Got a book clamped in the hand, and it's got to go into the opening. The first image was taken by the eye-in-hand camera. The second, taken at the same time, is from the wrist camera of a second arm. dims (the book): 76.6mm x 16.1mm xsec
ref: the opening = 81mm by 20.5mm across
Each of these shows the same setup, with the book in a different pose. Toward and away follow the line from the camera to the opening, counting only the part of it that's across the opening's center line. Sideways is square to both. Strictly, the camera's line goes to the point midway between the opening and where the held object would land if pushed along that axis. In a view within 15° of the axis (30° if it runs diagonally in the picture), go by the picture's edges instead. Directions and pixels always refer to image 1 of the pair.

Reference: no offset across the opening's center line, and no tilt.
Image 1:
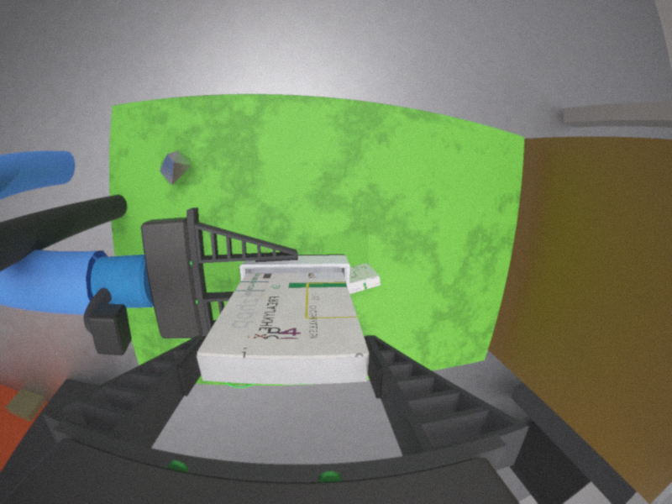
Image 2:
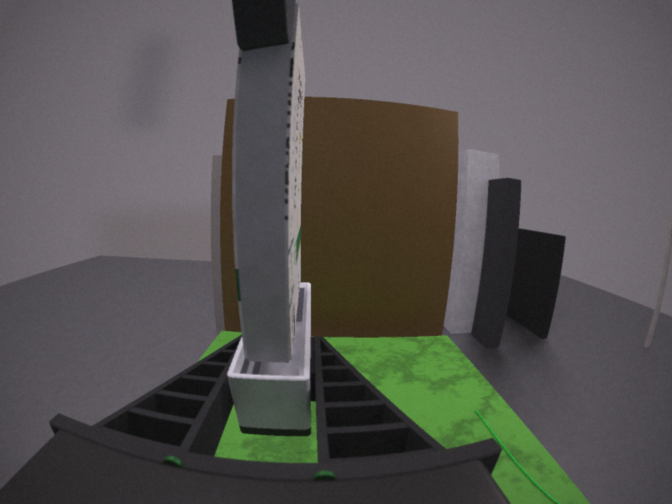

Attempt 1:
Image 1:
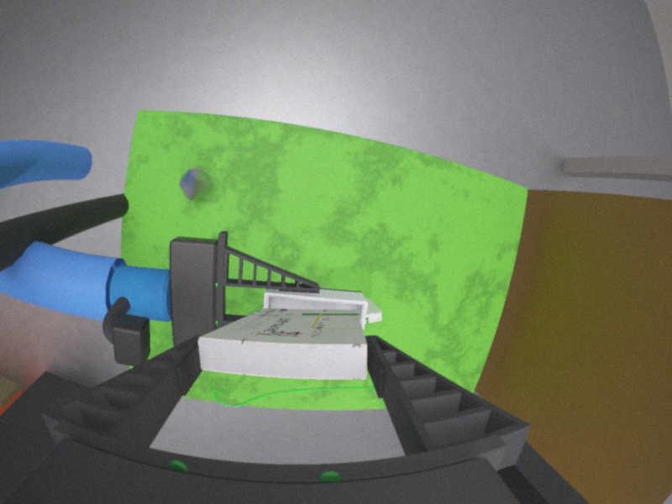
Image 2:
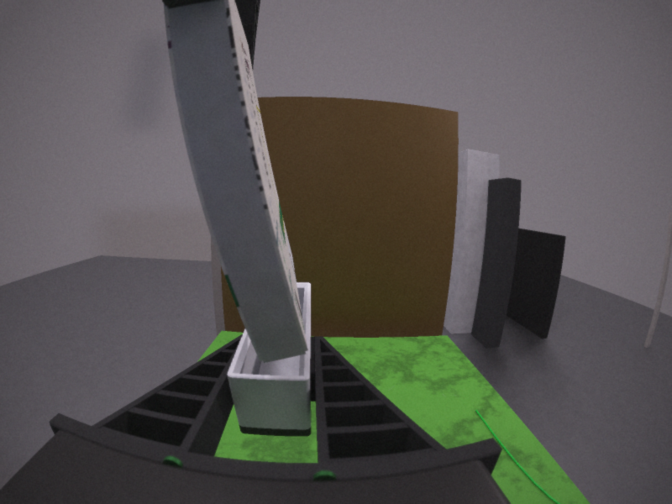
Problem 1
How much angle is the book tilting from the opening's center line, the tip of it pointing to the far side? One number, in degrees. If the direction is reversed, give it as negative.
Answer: +13

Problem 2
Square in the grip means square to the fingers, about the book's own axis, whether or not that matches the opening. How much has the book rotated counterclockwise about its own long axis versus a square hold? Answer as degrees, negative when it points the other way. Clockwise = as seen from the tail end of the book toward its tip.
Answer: -1

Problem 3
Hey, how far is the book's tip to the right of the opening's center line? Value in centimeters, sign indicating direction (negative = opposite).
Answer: -0.41

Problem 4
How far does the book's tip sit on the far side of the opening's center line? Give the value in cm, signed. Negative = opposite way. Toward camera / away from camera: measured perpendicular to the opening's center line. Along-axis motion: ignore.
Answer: +0.06

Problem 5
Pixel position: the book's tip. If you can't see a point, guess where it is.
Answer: [310, 318]

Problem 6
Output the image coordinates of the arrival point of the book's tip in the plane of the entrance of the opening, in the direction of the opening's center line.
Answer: [310, 313]

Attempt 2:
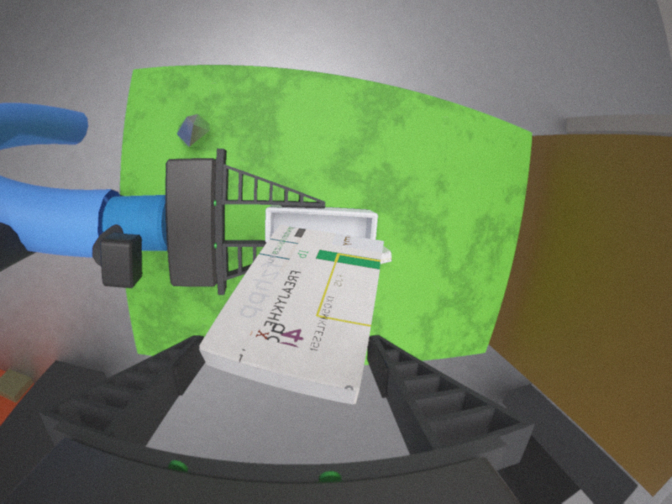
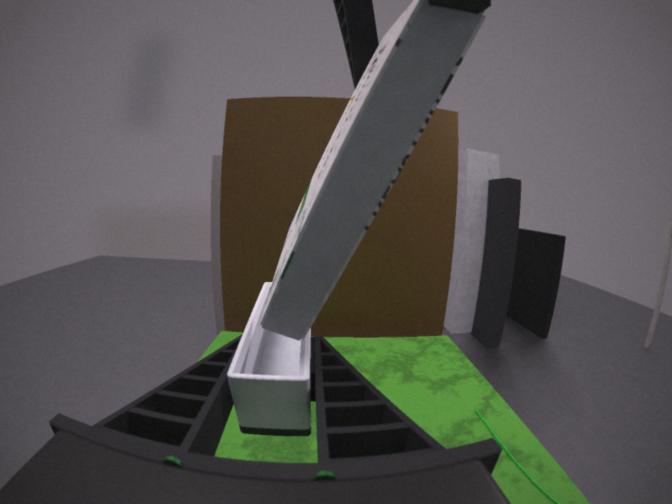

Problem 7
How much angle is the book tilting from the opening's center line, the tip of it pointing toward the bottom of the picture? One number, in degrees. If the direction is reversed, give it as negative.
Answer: -21

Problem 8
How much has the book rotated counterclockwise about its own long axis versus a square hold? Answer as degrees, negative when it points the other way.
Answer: -1

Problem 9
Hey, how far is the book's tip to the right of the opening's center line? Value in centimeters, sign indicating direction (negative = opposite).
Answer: +0.56

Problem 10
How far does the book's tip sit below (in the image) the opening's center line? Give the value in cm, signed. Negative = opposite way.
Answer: +0.67

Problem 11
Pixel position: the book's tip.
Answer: [330, 241]

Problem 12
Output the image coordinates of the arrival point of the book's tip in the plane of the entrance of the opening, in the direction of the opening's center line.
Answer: [328, 235]

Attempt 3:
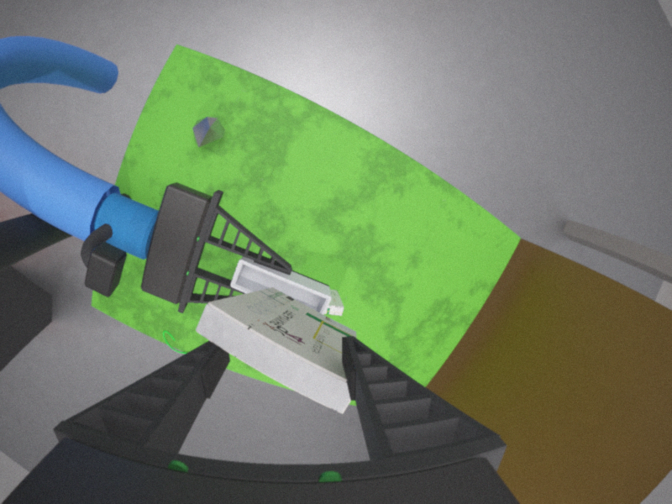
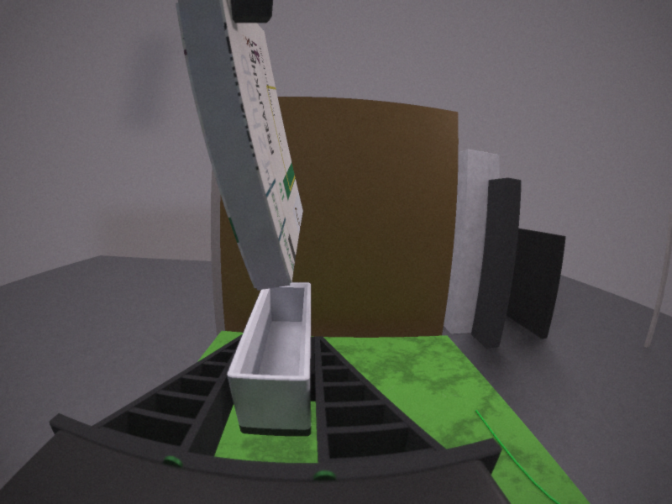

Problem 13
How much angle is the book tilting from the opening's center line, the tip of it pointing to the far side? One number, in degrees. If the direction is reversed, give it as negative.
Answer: +16

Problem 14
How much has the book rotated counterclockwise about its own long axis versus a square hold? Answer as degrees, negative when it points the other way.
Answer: -28

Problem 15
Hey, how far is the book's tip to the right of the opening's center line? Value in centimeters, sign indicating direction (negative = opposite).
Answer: +2.73

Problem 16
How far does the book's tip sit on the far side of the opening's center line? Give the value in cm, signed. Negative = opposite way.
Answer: +0.74

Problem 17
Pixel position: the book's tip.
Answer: [309, 317]

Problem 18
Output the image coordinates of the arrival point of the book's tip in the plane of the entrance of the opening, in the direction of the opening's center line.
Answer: [309, 304]

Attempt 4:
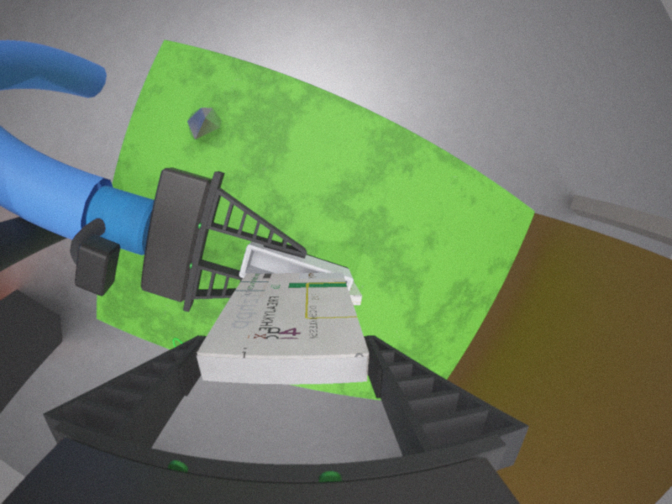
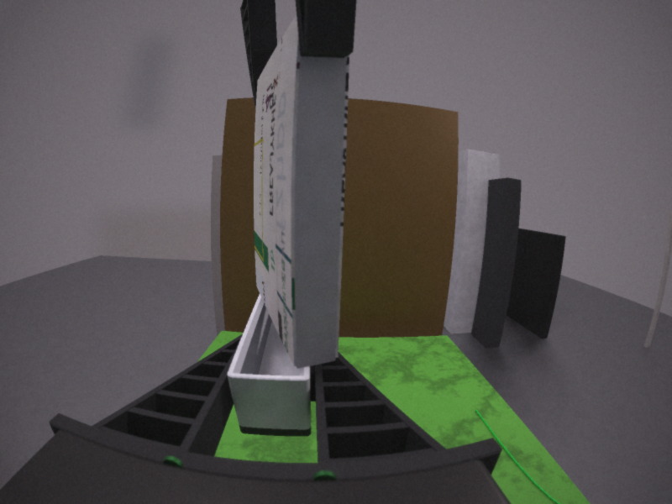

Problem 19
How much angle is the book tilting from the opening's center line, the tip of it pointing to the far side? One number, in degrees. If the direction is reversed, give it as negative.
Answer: 0

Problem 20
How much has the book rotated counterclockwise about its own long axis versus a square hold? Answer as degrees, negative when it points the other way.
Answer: 0

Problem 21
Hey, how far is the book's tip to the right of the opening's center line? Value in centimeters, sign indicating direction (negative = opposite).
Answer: -0.06

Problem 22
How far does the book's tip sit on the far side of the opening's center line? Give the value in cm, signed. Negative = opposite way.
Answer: +0.35

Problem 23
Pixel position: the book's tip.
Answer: [294, 282]

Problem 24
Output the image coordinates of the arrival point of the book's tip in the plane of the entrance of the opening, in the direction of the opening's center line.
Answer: [294, 282]

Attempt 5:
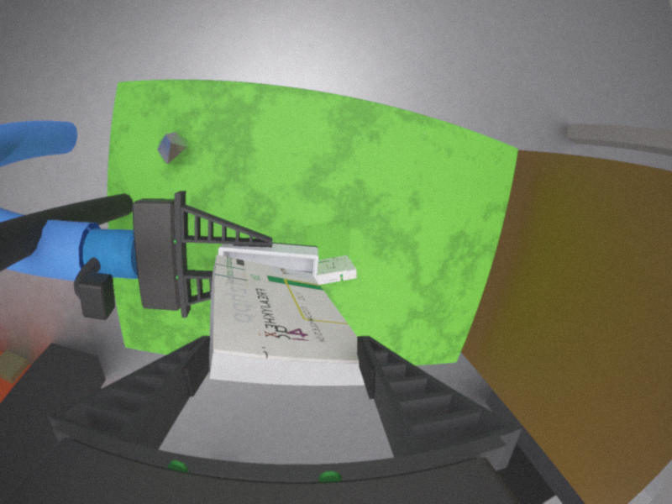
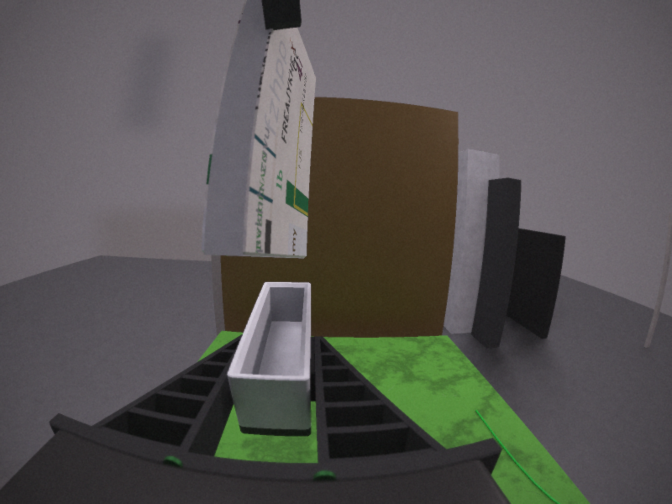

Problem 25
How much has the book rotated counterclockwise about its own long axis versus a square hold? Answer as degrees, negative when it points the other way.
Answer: -19

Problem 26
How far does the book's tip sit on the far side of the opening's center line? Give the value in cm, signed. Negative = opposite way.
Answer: -0.48

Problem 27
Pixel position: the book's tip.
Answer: [262, 273]

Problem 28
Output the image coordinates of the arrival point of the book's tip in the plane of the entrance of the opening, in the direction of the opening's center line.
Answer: [268, 261]
